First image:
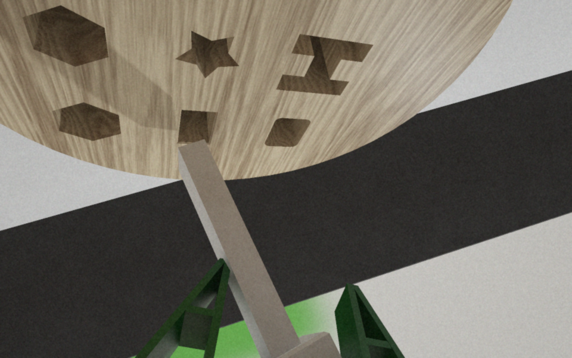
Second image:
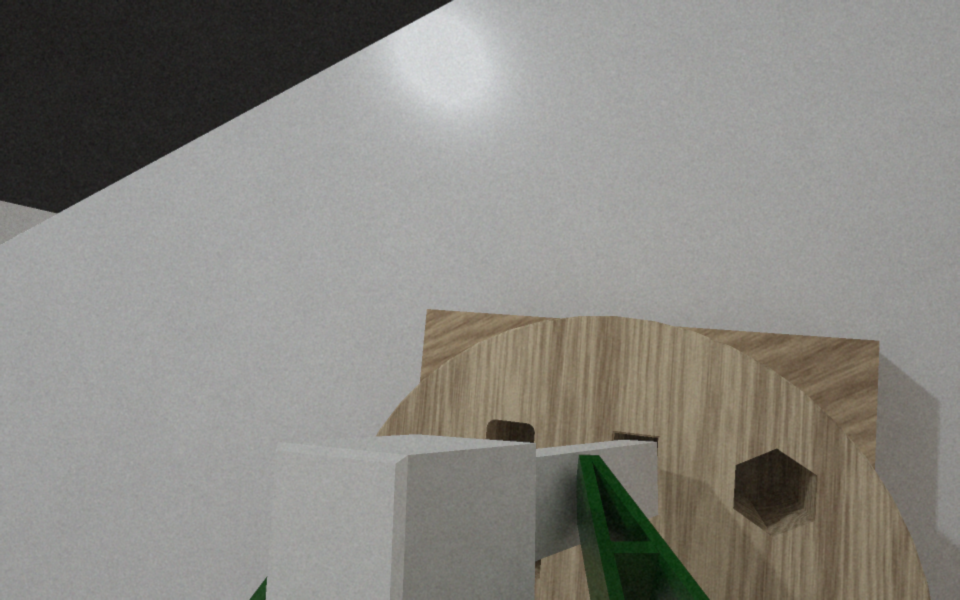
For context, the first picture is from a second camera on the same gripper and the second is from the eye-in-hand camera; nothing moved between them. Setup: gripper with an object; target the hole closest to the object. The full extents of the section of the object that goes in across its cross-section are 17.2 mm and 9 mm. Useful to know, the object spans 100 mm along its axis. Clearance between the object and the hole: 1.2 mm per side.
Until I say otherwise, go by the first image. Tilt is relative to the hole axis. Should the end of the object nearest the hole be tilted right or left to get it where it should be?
right
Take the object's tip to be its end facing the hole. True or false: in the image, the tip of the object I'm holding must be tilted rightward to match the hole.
True
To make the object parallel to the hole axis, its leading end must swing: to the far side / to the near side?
far side
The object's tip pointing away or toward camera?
toward
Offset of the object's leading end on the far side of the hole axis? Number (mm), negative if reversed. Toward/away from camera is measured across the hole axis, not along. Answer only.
1
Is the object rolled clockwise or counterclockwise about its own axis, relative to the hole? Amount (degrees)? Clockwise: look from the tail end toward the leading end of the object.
5° counterclockwise
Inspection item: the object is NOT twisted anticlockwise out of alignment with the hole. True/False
False
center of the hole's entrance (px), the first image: (196, 128)
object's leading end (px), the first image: (191, 155)
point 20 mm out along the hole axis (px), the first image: (198, 178)
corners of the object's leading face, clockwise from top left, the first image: (177, 147), (204, 139), (202, 162), (178, 170)
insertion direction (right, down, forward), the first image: [-0.14, -0.89, 0.43]
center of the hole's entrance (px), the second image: (633, 473)
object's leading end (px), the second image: (639, 476)
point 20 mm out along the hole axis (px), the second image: (628, 486)
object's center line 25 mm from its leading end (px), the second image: (595, 486)
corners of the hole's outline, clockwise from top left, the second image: (614, 432), (658, 438), (653, 514), (609, 507)
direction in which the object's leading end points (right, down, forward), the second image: [0.59, 0.13, 0.80]
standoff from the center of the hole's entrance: 11 mm
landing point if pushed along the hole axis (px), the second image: (641, 469)
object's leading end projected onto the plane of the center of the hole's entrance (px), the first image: (190, 130)
